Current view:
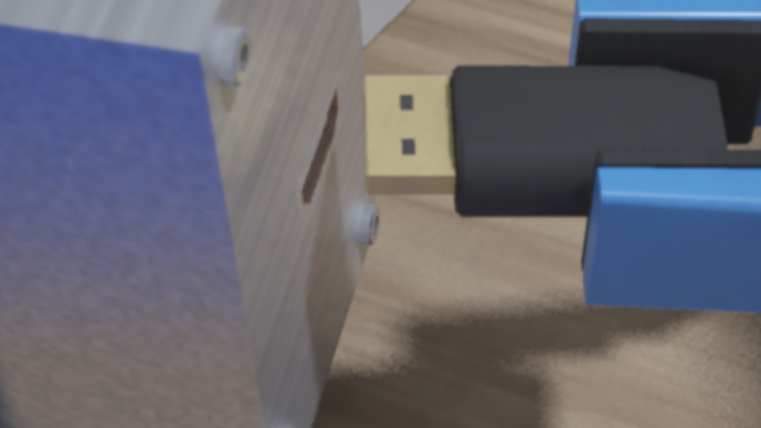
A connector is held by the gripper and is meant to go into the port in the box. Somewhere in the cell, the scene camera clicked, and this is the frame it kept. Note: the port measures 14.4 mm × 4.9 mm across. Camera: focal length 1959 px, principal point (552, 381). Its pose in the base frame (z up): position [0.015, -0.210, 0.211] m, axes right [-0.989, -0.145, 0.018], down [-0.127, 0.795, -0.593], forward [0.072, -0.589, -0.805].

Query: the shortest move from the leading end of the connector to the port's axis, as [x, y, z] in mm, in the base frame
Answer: [-0.1, -1.7, -4.7]

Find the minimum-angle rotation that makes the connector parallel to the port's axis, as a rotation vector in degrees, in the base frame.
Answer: [0, 4, -15]

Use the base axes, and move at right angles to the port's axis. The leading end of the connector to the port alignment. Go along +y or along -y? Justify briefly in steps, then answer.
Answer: Move down in the image ≈ 1.9 mm, along [0.03, 0.74, -0.67]
Move farther from the camera ≈ 4.6 mm, along [-0.03, -0.67, -0.74]
y: 1.9 × 0.74 + 4.6 × -0.67 = -1.7 mm
Answer: -y

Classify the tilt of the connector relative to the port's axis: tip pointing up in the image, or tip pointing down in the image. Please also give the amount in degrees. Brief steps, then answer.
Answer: Tip at (364, 140)
30 mm back along its center line: (659, 141)
If it were straight, that would be at (659, 184)
The difference has a component of 44.0 px up in the image
At about 10.02 px/mm, that's 44.0 / 10.02 = 4.4 mm
Its rear end leans asin(4.4 / 30) = 8° that way, so its tip points down in the image
Answer: Down, 8°

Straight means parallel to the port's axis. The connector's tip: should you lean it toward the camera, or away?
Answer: away

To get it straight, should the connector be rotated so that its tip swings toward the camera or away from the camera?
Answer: Away from the camera

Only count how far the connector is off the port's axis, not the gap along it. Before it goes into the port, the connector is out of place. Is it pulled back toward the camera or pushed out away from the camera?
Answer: Pulled back

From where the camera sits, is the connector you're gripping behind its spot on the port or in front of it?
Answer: In front

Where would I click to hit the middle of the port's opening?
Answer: (320, 152)

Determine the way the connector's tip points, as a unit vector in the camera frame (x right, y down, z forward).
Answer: [-0.99, 0.01, -0.11]

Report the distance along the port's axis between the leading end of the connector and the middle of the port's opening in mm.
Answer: 5.3 mm

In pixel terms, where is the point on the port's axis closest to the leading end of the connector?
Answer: (370, 160)

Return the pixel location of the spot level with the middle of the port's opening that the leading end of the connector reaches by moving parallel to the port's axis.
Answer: (312, 132)
